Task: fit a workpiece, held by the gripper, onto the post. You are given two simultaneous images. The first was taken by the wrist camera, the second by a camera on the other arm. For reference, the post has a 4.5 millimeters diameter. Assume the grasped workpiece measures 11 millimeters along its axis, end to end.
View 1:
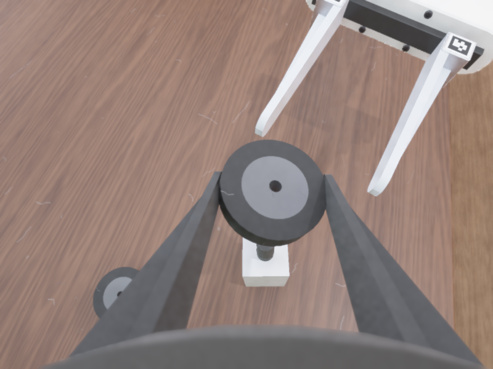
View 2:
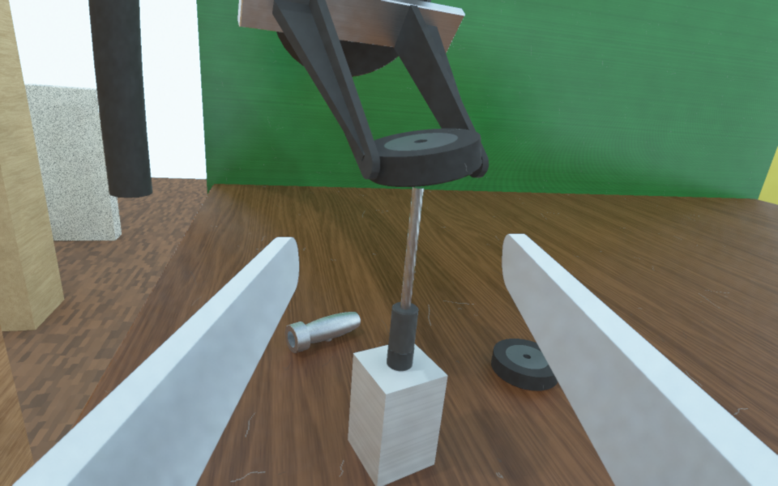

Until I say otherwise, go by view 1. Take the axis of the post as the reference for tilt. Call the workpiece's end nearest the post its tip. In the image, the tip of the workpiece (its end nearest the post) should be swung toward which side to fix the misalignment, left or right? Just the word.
right
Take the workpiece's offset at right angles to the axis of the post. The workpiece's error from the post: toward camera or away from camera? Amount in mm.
Away from camera, 3 mm.
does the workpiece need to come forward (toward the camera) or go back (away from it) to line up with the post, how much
forward, 3 mm
